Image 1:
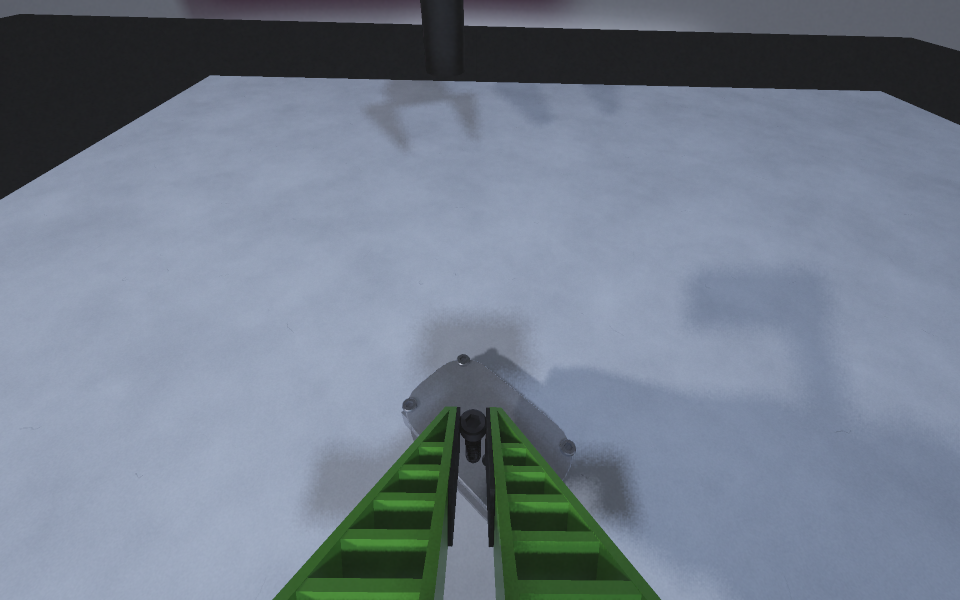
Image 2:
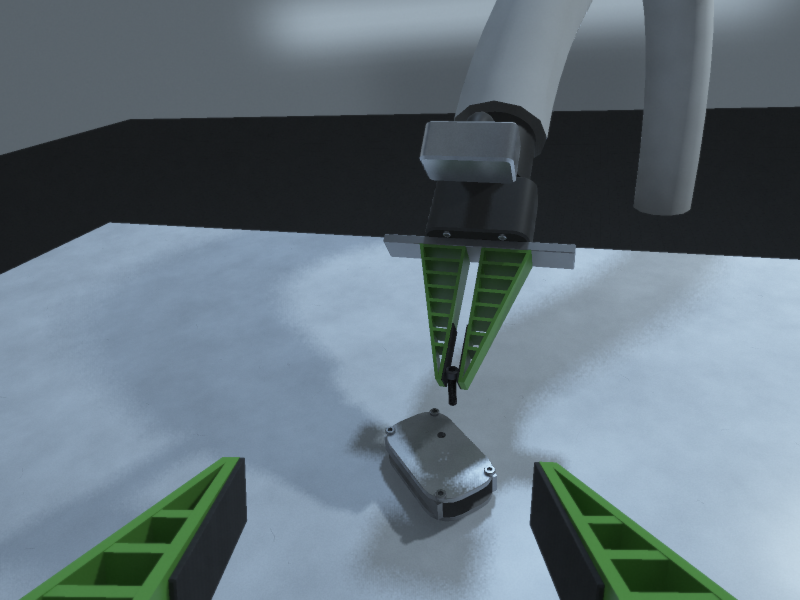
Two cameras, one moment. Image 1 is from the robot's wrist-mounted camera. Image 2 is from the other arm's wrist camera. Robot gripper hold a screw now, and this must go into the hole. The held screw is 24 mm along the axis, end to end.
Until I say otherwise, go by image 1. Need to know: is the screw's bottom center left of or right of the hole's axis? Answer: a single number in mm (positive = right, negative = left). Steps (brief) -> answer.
Bottom at (473, 455), hole at (488, 460)
Gap along the axis ≈ 20.1 mm
Pushed straight in, it lands at (472, 476)
Its miss has a component of 14.8 px left
Scale that way ≈ 2.71 px/mm
Offset = 14.8 / 2.71 = 5.5 mm
Answer: -5.5
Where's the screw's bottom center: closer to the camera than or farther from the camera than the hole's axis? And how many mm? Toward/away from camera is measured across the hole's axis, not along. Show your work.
Image 1: bottom at (473, 455), hole at (488, 460)
Image 2: bottom at (452, 403), hole at (441, 435)
Let g be the gap along the axis, d the offset away from image 1's camera, and s the offset to the right in image 1
s ≈ -5.5 mm
In image 1 it looks 0.6 mm out along the axis: 0.34 g + 0.94 d + 0.05 s = 0.6
In image 2 it looks 17.6 mm out along the axis: 0.74 g - 0.63 d + 0.24 s = 17.6
Solving: g = 20.2 mm, d = -6.4 mm
Answer: Closer, 6.4 mm
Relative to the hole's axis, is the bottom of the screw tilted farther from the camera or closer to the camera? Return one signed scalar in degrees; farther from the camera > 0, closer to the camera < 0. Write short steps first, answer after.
Bottom at (473, 455)
20 mm back along its center line: (473, 428)
If it were straight, that would be at (473, 429)
The difference has a component of 0.7 px farther from the camera
At about 3.4 px/mm, that's 0.7 / 3.4 = 0.2 mm
Its rear end leans asin(0.2 / 20) = 1° that way, so its bottom points closer to the camera
Answer: -1
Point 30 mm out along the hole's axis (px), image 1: (492, 424)
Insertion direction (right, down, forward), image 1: [-0.02, 0.69, 0.72]
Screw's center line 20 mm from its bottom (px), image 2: (452, 375)
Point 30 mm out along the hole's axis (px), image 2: (439, 394)
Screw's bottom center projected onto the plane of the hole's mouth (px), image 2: (453, 429)
